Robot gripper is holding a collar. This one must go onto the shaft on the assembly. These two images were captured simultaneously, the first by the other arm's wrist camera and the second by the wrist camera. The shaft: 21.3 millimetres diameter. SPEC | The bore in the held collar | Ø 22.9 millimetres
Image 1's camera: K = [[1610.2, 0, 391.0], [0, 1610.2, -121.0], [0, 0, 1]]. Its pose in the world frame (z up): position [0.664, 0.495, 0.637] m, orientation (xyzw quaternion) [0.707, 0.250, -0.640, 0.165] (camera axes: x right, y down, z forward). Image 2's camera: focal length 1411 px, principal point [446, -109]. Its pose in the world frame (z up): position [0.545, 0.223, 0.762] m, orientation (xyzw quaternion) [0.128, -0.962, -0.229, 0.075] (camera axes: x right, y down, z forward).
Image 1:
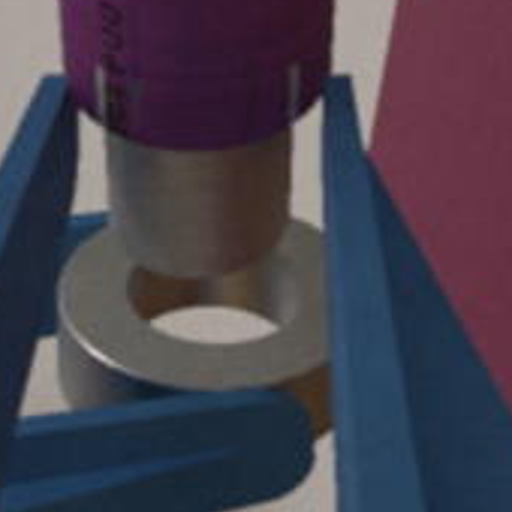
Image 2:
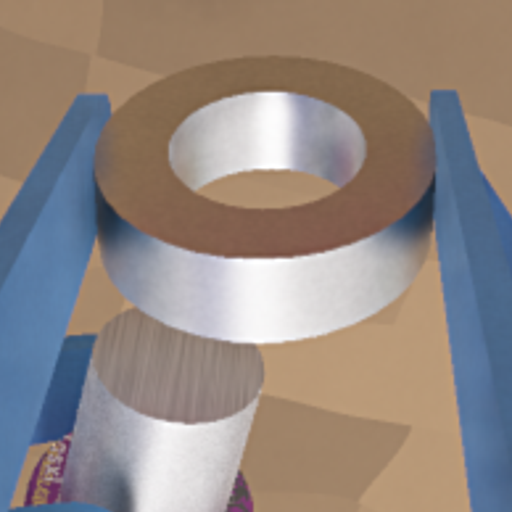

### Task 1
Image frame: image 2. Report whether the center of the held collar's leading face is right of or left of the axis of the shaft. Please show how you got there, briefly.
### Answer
Leading end at [267, 225], shaft at [180, 360]
Gap along the axis ≈ 20.3 mm
Pushed straight on, it lands at [230, 357]
Its miss has a component of 48.0 px right
Scale that way ≈ 8.08 px/mm
Offset = 48.0 / 8.08 = 5.9 mm
Answer: right
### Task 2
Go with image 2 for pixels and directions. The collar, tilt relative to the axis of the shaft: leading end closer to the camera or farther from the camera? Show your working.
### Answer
If it were straight, the collar would be seen about 55° from end-on
It's seen about 51° from end-on
Its tail end leans 55 - 51 = 4° closer to the camera, so its leading end points farther from the camera
Answer: farther
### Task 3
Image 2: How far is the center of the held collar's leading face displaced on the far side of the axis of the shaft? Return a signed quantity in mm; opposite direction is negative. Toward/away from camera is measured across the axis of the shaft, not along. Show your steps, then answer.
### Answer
Image 2: leading end at [267, 225], shaft at [180, 360]
Image 1: leading end at [216, 286], shaft at [200, 209]
Let g be the gap along the axis, d the offset away from image 2's camera, and s the offset to the right in image 2
s ≈ 5.9 mm
In image 2 it looks 17.0 mm out along the axis: 0.76 g + 0.65 d - 0.01 s = 17.0
In image 1 it looks 2.0 mm across the axis (right is positive): 1.0 d - 0.09 s = 2.0
Solving: g = 20.3 mm, d = 2.5 mm
Answer: +2.5
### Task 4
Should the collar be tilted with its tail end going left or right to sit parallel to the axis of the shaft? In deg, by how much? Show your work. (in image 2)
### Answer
Leading end at [267, 225]
10 mm back along its center line: [268, 157]
If it were straight, that would be at [287, 156]
The difference has a component of 18.4 px left
At about 8.53 px/mm, that's 18.4 / 8.53 = 2.2 mm
Its tail end leans asin(2.2 / 10) = 13° that way, so its leading end points right
Answer: right, 13°
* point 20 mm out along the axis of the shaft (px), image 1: [200, 323]
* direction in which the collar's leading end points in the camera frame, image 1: [0.10, -0.93, -0.36]
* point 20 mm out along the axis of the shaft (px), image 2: [215, 228]
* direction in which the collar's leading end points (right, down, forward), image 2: [-0.06, 0.90, 0.43]
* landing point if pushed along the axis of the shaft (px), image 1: [216, 171]
